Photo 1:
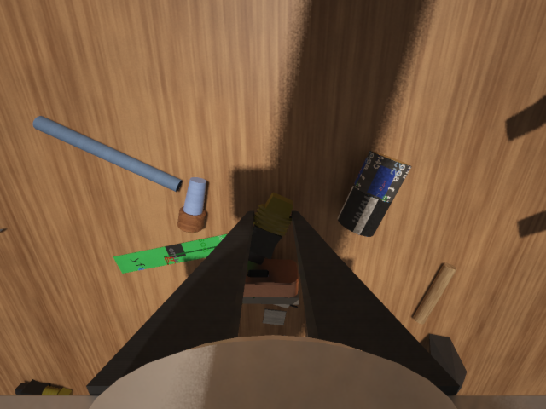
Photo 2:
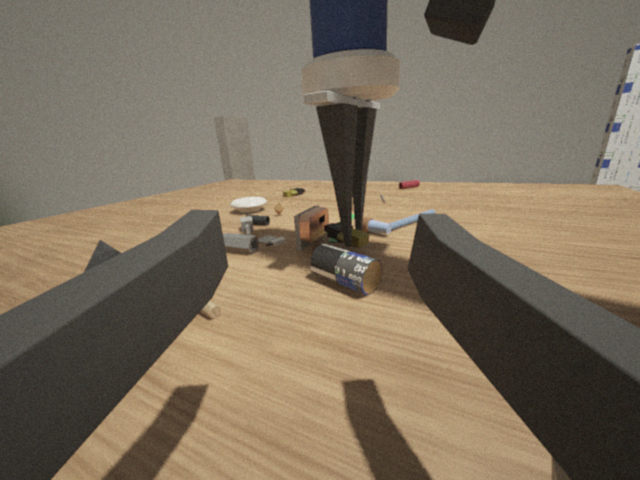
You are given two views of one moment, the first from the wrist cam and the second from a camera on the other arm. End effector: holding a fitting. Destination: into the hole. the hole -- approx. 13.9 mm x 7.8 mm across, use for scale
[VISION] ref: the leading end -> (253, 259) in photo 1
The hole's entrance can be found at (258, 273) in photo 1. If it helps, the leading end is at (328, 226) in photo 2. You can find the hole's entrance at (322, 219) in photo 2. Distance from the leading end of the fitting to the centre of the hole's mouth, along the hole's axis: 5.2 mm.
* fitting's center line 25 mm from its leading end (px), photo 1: (267, 230)
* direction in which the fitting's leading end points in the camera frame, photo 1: [-0.41, 0.87, 0.29]
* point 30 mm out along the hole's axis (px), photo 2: (348, 221)
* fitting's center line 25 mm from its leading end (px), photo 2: (345, 233)
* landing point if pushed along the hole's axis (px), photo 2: (324, 226)
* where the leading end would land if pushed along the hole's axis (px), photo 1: (253, 265)
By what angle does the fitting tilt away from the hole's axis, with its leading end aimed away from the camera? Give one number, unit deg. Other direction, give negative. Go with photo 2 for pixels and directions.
22
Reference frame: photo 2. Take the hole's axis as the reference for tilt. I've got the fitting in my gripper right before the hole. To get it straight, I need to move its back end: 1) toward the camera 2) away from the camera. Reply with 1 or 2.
2
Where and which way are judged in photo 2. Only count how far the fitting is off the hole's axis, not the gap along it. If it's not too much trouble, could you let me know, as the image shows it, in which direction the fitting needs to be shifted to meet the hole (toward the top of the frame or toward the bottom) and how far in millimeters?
Toward the top of the frame, 7.2 mm
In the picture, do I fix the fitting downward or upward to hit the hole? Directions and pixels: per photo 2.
Fix it upward in the picture.
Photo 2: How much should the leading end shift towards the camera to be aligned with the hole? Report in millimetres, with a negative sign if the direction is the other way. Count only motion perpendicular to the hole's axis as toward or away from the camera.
6.7
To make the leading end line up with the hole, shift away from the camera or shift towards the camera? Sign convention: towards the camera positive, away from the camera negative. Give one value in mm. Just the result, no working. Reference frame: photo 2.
6.7
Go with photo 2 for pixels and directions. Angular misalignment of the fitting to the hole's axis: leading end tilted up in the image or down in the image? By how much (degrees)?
11° up
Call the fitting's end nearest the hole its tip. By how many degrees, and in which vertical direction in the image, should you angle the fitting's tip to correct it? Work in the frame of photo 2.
11° down
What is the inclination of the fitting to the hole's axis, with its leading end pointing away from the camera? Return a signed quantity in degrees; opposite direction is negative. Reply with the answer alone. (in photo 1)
-2
